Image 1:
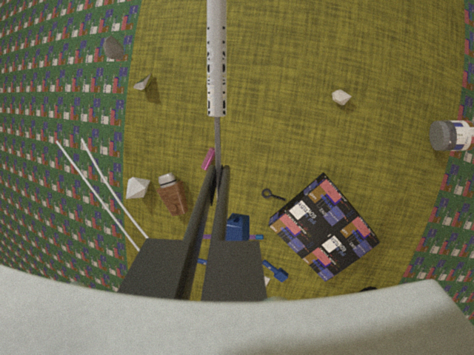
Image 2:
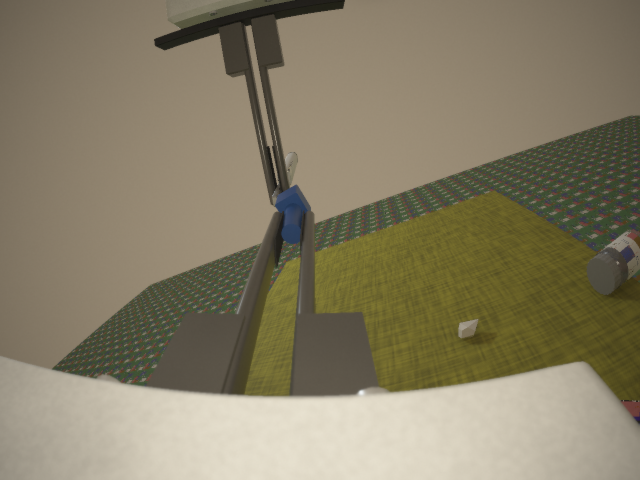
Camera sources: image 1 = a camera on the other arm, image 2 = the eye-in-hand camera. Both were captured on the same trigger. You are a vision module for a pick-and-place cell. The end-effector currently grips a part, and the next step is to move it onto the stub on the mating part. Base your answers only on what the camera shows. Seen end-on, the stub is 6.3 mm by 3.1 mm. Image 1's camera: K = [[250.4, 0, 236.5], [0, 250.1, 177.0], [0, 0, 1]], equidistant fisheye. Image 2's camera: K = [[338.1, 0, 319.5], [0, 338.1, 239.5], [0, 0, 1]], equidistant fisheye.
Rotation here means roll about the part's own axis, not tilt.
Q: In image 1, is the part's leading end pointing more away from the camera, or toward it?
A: toward
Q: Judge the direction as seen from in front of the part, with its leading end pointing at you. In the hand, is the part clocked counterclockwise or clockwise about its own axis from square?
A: clockwise
